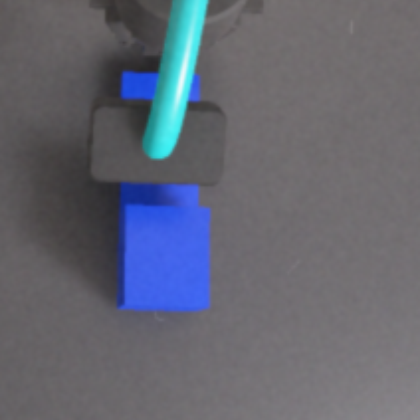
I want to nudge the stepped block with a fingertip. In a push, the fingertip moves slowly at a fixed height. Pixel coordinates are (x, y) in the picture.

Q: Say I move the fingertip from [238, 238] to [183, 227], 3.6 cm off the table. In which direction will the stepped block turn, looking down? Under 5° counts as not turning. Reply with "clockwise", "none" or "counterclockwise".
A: none
